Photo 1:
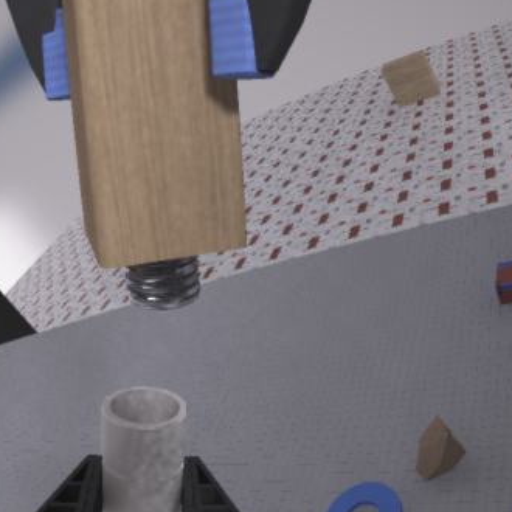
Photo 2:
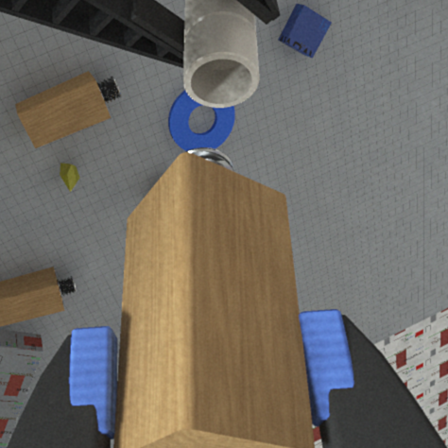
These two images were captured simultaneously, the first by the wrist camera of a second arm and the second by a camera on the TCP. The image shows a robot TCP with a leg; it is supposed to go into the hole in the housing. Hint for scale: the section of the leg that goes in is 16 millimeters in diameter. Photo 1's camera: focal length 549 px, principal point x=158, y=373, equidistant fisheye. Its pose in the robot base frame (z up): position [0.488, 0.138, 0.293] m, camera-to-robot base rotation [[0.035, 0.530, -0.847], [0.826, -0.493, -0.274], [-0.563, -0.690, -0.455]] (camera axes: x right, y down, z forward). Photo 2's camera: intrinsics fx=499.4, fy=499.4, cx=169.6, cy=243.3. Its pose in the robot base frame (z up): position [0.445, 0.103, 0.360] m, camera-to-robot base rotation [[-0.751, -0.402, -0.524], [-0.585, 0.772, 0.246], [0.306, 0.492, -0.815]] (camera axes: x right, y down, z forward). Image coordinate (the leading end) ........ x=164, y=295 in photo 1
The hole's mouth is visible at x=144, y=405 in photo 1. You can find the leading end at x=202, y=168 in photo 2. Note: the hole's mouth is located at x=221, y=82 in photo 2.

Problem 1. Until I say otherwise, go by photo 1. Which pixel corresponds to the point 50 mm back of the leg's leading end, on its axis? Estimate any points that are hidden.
x=144, y=55
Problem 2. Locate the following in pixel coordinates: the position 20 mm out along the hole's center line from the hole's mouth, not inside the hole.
x=147, y=328
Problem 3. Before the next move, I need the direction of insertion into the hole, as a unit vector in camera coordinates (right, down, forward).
[-0.04, 0.90, 0.44]
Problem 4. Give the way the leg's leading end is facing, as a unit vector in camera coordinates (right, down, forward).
[0.08, 0.85, 0.53]
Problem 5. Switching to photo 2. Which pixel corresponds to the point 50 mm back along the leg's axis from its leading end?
x=207, y=356
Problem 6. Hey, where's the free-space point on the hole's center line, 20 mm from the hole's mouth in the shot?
x=222, y=140
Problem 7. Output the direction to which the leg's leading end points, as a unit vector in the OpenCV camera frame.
[0.02, -0.81, 0.58]
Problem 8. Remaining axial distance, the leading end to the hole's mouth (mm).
29.1 mm
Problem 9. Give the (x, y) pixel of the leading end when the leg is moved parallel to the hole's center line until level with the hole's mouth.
x=202, y=81
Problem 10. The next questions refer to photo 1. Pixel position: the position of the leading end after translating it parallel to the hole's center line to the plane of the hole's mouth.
x=158, y=414
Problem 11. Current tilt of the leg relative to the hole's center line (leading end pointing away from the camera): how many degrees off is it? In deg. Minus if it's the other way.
6
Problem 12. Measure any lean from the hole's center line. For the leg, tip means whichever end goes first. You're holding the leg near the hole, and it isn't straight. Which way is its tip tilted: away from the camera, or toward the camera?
away
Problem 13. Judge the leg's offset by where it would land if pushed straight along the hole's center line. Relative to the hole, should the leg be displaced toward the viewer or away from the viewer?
Away from the viewer
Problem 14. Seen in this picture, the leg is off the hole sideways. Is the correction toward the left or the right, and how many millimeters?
Toward the left, 3.4 mm
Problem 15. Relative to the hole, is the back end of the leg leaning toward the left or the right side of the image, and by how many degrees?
Toward the left side, 7 degrees
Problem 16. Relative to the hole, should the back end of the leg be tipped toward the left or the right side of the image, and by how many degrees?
Toward the right side, 7 degrees
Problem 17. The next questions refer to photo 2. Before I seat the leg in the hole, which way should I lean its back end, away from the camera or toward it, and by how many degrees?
Away from the camera, by 9 degrees.
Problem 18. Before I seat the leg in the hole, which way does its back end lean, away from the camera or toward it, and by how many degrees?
Toward the camera, by 9 degrees.
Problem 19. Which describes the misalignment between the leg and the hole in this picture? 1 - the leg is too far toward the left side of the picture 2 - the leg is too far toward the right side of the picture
1
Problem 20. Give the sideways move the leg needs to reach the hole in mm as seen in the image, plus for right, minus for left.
+5.1 mm
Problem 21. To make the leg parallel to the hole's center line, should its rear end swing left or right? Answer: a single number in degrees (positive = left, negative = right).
1
